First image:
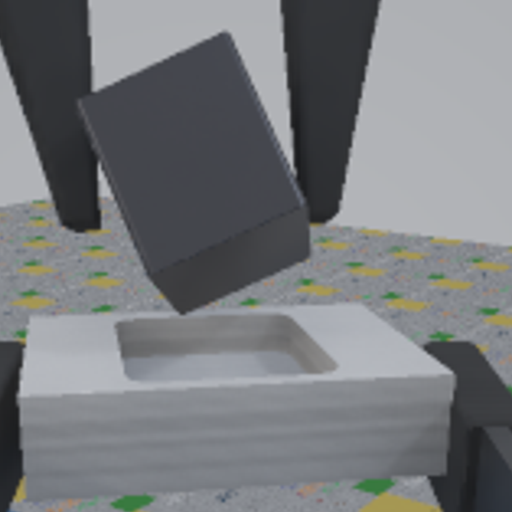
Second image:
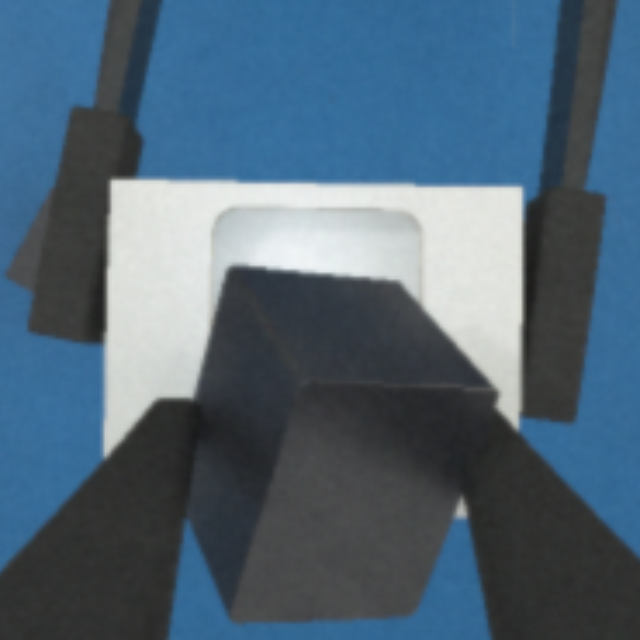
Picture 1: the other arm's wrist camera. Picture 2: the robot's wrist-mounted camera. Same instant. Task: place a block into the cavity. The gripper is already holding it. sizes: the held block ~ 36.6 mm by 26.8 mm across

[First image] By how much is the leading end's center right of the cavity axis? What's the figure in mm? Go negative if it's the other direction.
3.5
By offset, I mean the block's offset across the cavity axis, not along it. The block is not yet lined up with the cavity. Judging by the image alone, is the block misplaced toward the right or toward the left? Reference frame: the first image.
Toward the right
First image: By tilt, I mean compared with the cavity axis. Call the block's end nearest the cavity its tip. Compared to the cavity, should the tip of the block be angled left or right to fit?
Left.
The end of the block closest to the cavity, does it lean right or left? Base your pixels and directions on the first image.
It leans right.
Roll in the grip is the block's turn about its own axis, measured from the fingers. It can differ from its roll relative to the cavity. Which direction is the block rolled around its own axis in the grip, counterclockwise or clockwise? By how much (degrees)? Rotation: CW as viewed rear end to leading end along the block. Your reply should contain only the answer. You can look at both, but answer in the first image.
clockwise, 14.1°
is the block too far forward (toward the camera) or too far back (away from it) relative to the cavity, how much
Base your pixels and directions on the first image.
too far back, 5.8 mm
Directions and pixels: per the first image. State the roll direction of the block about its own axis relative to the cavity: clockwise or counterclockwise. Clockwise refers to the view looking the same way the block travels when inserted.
clockwise
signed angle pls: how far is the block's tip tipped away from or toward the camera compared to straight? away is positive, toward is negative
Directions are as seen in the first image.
-24.5°
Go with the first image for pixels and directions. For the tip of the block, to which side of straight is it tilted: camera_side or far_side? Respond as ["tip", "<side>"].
["tip", "camera_side"]
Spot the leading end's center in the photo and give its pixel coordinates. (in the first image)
(237, 266)
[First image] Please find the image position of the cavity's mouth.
(217, 343)
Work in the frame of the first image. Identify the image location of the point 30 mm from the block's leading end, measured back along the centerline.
(168, 109)
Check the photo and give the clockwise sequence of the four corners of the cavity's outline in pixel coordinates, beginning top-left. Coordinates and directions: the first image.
(113, 319), (287, 312), (345, 372), (126, 383)
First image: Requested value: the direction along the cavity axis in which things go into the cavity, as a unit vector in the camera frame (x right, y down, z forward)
[0.01, 0.95, 0.30]
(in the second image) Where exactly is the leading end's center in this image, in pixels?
(286, 386)
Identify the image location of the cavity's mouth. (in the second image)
(315, 345)
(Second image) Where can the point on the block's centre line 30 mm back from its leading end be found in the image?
(363, 510)
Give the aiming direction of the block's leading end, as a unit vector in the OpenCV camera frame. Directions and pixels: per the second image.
[-0.32, -0.30, 0.90]
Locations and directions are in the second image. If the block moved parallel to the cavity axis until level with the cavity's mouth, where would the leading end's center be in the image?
(286, 379)
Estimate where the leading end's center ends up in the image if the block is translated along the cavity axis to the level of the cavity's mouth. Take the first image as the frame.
(238, 335)
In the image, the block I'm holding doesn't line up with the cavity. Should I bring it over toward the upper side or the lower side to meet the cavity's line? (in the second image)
upper
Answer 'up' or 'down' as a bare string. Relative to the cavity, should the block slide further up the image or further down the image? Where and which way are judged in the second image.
up
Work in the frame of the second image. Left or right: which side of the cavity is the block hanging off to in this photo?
left
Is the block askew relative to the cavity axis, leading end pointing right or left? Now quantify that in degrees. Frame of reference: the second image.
left, 18.5°
